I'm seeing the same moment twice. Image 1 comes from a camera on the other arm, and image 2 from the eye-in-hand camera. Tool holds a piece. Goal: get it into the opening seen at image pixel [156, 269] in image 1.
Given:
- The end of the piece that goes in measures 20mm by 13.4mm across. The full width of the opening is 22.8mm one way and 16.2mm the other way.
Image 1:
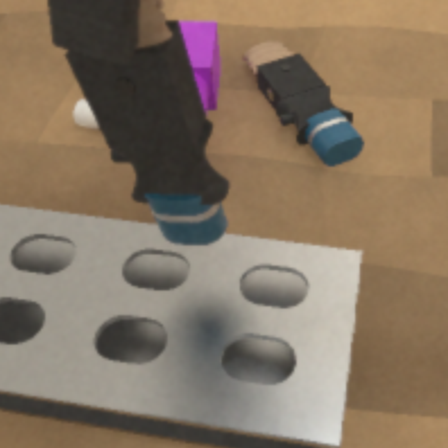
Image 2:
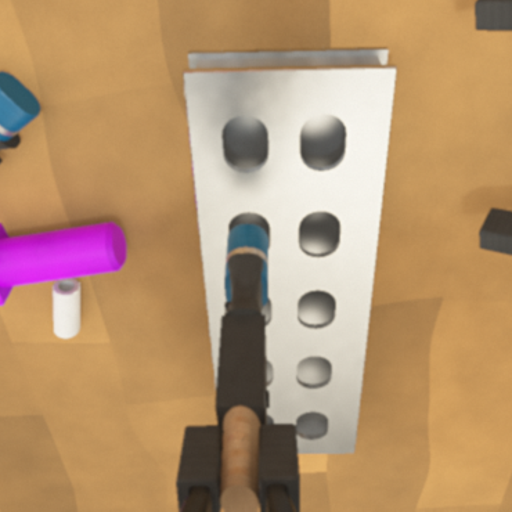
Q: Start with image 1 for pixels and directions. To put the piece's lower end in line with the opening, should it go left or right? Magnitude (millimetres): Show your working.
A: Tip at (195, 228), opening at (156, 269)
Gap along the axis ≈ 25.6 mm
Pushed straight in, it lands at (204, 277)
Its miss has a component of 45.1 px right
Scale that way ≈ 3.05 px/mm
Offset = 45.1 / 3.05 = 14.8 mm
Answer: 14.8 mm left

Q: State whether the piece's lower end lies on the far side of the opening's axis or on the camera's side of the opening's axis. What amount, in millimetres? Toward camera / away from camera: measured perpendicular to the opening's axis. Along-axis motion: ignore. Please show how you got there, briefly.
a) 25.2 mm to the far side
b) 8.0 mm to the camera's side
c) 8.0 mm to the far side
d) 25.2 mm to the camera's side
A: Image 1: tip at (195, 228), opening at (156, 269)
Image 2: tip at (248, 244), opening at (249, 236)
Let g be the gap along the axis, d the offset away from image 1's camera, and s the offset to the right in image 1
s ≈ 14.8 mm
In image 1 it looks 8.4 mm out along the axis: 0.61 g + 0.79 d - 0.05 s = 8.4
In image 2 it looks -0.4 mm across the axis (right is positive): -0.87 d - 0.5 s = -0.4
Solving: g = 25.4 mm, d = -8.0 mm
Answer: b

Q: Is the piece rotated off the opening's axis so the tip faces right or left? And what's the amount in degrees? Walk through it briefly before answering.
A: Tip at (195, 228)
50 mm back along its center line: (140, 86)
If it were straight, that would be at (168, 88)
The difference has a component of 26.0 px left
At about 4.43 px/mm, that's 26.0 / 4.43 = 5.9 mm
Its back end leans asin(5.9 / 50) = 7° that way, so its tip points right
Answer: 7 deg right

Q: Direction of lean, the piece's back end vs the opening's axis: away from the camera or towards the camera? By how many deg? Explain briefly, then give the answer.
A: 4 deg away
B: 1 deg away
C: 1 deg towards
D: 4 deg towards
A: If it were straight, the piece would be seen about 40° from end-on
It's seen about 44° from end-on
Its back end leans 44 - 40 = 4° away from the camera, so its tip points towards the camera
Answer: A
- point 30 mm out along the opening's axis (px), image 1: (138, 210)
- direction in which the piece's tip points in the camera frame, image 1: [0.14, 0.60, 0.78]
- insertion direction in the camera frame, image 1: [0.01, 0.59, 0.81]
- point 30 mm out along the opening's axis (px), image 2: (247, 291)
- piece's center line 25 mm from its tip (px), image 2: (246, 305)
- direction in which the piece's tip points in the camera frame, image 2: [0.00, -0.65, 0.76]
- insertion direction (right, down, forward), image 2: [0.00, -0.54, 0.84]
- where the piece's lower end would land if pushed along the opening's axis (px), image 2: (249, 199)
